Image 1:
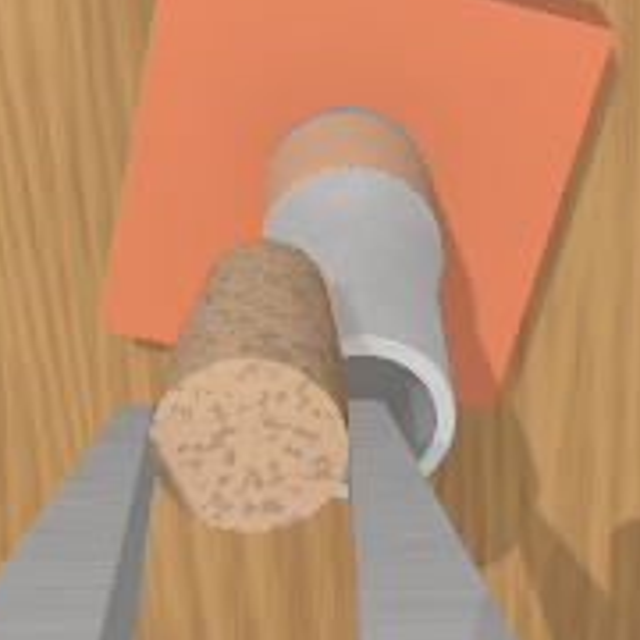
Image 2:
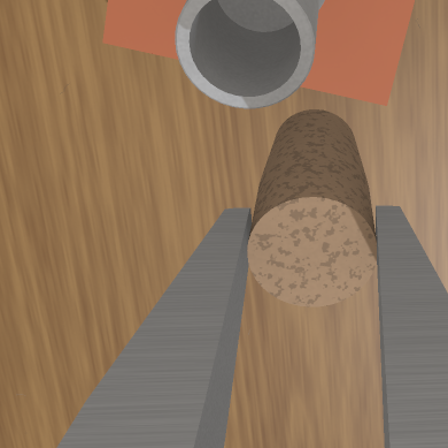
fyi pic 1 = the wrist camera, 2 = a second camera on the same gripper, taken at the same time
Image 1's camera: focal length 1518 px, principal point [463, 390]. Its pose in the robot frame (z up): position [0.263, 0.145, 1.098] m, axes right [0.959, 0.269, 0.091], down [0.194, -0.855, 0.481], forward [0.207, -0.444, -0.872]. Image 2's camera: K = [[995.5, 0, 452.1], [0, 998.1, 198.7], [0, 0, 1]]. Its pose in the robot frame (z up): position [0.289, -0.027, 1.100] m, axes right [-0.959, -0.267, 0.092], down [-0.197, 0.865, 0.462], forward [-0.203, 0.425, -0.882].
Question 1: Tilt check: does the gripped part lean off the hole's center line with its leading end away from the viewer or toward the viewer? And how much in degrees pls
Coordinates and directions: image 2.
toward, 1°
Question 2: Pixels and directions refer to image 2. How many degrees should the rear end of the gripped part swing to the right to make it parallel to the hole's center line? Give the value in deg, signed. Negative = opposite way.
-1
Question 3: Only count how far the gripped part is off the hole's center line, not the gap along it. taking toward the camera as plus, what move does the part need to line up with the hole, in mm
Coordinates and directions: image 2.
+18.0 mm
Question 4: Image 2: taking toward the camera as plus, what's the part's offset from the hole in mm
-18.0 mm
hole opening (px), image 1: [361, 421]
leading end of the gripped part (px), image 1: [265, 296]
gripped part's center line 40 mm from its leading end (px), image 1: [250, 441]
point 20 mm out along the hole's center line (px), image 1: [366, 497]
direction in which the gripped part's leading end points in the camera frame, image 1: [-0.07, -0.46, 0.89]
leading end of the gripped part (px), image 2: [315, 146]
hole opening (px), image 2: [245, 45]
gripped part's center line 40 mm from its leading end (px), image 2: [313, 249]
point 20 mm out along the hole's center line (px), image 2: [235, 81]
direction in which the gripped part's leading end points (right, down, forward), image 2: [-0.11, -0.48, 0.87]
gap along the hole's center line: 2.1 mm
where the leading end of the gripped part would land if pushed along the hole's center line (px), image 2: [315, 142]
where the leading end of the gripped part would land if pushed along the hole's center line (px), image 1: [265, 289]
